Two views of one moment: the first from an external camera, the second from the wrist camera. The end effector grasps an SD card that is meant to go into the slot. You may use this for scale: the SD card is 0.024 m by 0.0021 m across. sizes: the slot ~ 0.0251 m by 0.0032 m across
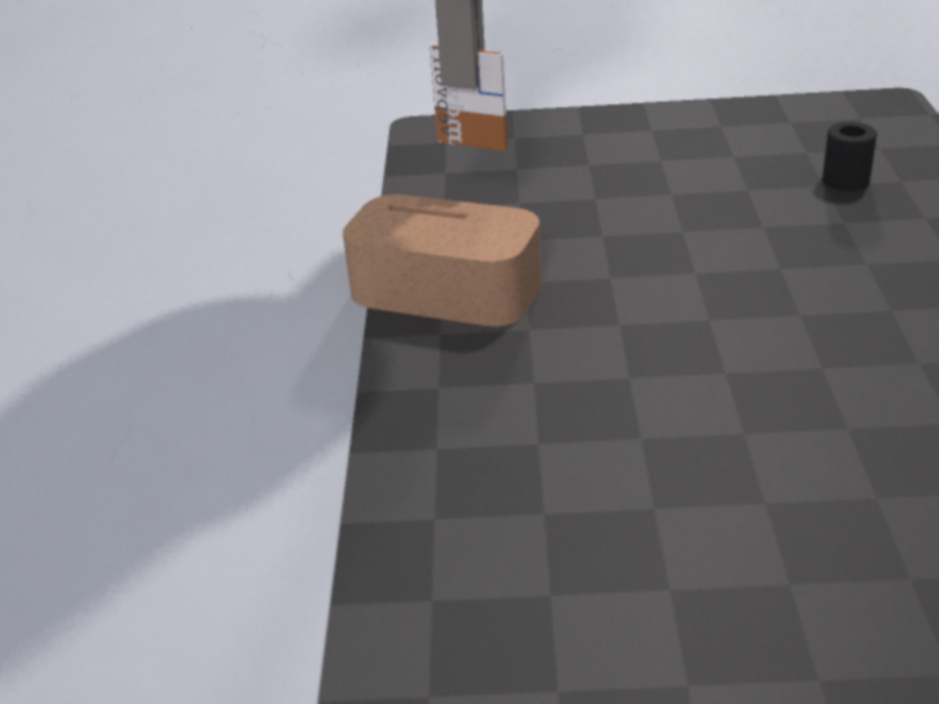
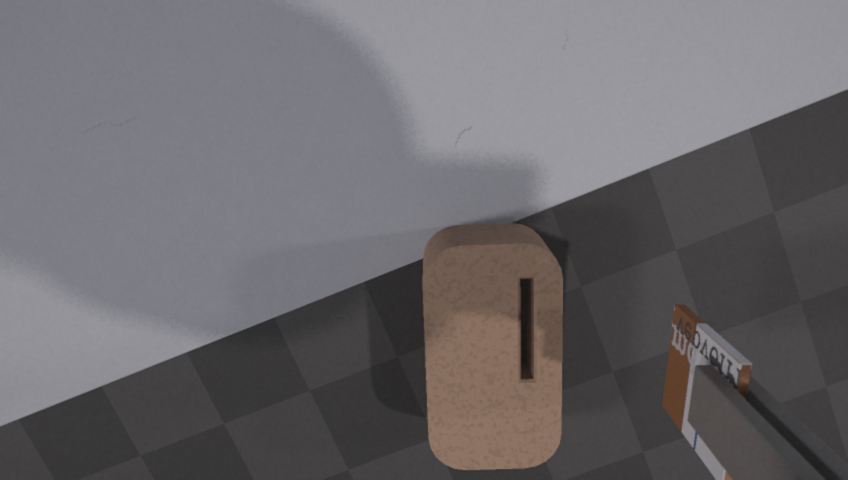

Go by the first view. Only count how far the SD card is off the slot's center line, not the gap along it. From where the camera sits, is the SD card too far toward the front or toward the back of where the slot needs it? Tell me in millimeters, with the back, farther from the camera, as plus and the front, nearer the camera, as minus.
+27 mm

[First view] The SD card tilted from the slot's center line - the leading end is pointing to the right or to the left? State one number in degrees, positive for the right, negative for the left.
+0.1

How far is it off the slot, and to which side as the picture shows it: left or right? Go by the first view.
16 mm to the right

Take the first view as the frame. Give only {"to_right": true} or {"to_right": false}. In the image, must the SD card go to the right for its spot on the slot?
{"to_right": false}

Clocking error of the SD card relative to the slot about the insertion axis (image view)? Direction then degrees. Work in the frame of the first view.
CW 4.1 deg

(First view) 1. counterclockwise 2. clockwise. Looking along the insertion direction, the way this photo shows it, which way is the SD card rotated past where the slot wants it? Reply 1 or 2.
2
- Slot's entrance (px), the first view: (427,211)
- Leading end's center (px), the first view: (472,145)
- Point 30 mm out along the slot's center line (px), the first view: (418,120)
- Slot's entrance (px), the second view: (527,330)
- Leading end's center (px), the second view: (672,355)
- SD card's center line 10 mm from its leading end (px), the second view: (689,374)
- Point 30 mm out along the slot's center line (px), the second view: (550,387)
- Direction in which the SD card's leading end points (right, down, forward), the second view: [0.01, -0.23, 0.97]
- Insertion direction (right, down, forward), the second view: [0.00, -0.23, 0.97]
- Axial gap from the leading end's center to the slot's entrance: 8 mm
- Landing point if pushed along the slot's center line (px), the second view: (660,341)
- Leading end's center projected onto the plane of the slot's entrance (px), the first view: (473,167)
